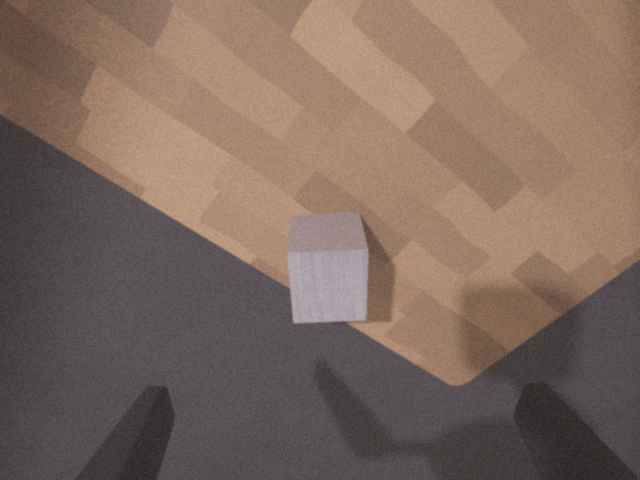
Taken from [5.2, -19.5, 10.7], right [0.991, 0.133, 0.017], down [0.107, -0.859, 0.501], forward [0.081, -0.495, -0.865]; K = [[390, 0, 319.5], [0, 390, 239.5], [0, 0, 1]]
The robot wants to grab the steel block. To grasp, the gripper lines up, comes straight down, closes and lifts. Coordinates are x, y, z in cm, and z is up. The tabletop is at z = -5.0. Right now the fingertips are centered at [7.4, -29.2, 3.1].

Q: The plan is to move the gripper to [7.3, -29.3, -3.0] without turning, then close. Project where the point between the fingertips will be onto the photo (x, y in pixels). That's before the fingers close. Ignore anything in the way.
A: [332, 281]

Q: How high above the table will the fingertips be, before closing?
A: 2.0 cm

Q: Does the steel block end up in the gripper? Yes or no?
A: Yes
